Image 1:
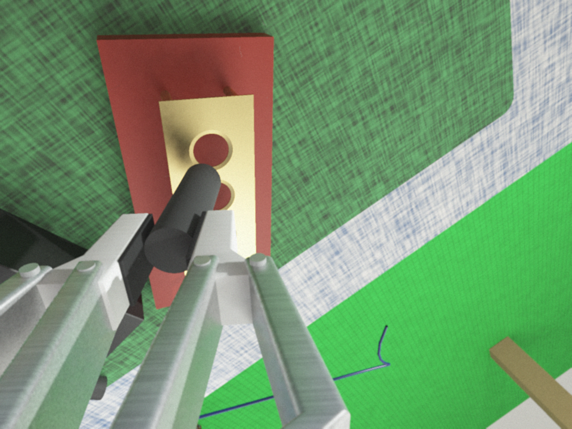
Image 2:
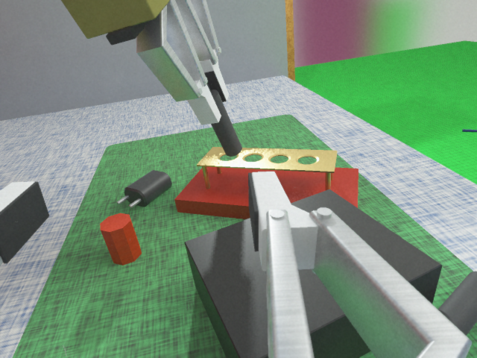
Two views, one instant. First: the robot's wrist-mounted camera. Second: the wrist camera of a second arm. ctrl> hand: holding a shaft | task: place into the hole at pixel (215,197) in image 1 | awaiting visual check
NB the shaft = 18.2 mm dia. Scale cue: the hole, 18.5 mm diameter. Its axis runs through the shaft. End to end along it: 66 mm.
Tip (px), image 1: (202, 180)
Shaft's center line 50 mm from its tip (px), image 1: (181, 228)
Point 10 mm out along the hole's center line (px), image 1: (219, 206)
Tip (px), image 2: (233, 150)
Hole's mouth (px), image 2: (253, 157)
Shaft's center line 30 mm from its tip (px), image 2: (223, 127)
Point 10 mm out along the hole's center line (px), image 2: (252, 148)
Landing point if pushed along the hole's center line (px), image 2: (235, 160)
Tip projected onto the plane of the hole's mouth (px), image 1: (198, 171)
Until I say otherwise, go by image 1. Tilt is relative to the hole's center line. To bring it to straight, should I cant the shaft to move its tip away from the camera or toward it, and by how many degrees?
Tip toward the camera, 13°
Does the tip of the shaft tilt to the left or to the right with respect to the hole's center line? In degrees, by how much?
Right, 17 degrees
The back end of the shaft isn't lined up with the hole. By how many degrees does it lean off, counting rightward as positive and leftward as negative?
-17°
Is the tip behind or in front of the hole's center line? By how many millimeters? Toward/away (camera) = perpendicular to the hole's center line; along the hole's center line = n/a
In front, 18.8 mm
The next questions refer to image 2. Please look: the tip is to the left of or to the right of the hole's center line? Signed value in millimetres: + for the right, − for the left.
-18.9
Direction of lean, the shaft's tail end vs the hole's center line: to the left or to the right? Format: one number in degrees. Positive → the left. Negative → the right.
13
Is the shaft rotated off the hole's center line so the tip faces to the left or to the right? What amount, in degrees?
Right, 13 degrees
